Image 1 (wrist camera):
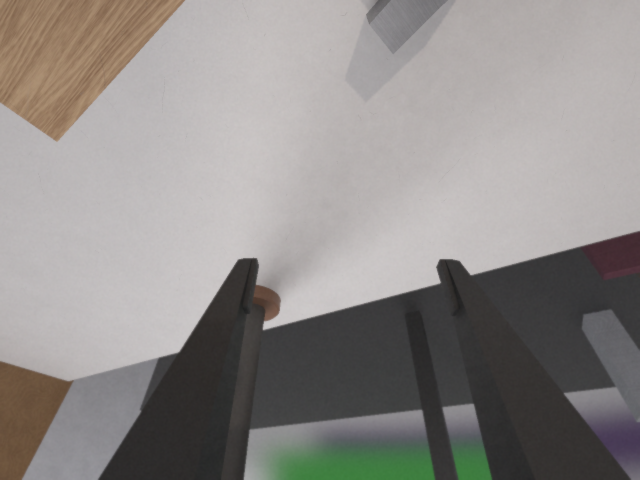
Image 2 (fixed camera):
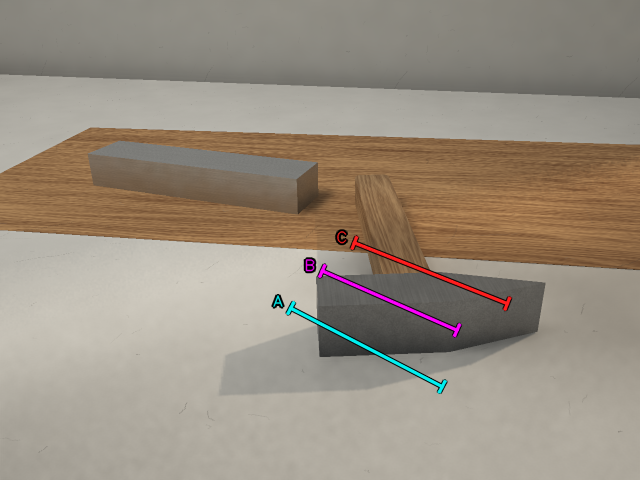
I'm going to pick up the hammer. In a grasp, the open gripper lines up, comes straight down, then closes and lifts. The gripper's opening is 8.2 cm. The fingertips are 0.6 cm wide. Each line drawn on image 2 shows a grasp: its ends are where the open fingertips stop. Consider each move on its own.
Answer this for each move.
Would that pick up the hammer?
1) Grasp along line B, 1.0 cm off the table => No
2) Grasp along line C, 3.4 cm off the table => No
